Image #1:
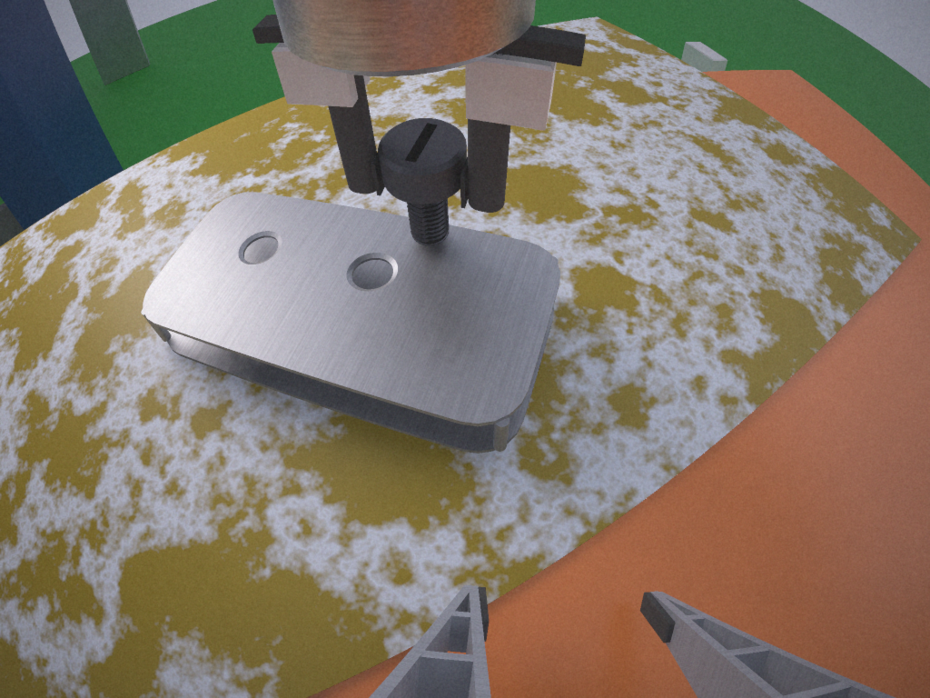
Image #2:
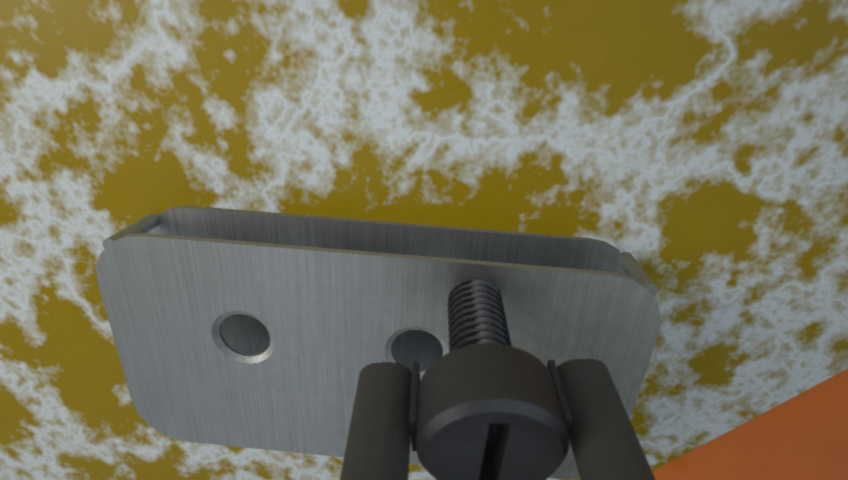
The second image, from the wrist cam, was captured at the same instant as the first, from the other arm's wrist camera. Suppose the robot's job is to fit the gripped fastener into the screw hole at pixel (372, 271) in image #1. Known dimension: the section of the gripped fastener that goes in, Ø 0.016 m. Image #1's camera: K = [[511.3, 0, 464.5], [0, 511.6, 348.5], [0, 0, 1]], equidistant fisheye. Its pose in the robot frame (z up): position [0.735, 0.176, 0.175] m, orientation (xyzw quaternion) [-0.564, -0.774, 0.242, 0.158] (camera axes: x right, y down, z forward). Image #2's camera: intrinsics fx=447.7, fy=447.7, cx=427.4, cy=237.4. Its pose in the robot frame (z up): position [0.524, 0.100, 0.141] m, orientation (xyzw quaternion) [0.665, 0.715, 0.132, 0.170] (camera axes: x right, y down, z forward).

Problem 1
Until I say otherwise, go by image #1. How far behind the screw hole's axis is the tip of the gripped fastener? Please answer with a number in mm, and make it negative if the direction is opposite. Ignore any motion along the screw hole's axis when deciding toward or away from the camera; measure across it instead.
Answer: 13
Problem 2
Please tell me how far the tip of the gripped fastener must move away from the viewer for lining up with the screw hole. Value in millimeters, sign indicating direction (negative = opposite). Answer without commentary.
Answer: -13
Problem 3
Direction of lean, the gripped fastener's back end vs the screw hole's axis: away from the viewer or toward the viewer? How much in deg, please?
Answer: toward, 7 degrees
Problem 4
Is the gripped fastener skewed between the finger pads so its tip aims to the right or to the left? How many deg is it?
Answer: 0 degrees
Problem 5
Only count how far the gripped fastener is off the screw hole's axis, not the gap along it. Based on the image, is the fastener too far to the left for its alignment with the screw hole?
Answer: No
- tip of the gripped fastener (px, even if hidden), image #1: x=430, y=232
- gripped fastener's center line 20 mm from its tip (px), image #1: x=427, y=199
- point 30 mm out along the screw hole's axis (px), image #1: x=358, y=215
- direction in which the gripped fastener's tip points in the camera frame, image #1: [0.01, 0.44, 0.90]
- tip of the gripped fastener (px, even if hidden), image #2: x=474, y=298
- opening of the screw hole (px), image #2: x=416, y=353
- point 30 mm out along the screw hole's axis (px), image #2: x=406, y=428
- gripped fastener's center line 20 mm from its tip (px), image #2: x=480, y=348
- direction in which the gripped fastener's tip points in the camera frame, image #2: [0.01, -0.52, 0.86]
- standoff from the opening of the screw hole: 3 mm
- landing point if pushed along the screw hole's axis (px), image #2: x=474, y=292
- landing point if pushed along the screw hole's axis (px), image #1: x=430, y=237
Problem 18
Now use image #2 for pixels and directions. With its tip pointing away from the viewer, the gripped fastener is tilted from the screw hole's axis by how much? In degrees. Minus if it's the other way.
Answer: -7
